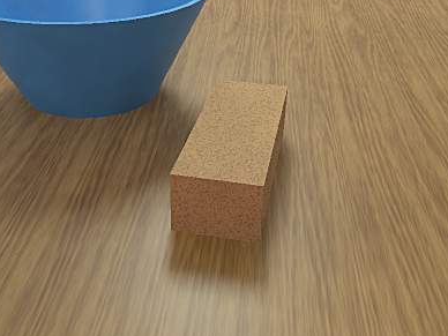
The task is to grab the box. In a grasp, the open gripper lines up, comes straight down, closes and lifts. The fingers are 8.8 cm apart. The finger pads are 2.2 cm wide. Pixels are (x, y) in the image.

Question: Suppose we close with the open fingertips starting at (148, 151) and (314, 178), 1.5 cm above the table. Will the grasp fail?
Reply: No.
